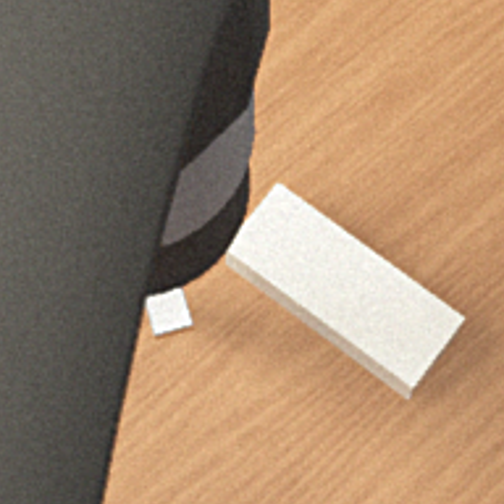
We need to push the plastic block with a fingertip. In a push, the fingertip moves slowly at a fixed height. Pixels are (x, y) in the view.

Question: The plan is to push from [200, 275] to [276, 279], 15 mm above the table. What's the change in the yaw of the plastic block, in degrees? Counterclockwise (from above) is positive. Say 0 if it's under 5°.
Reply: -9
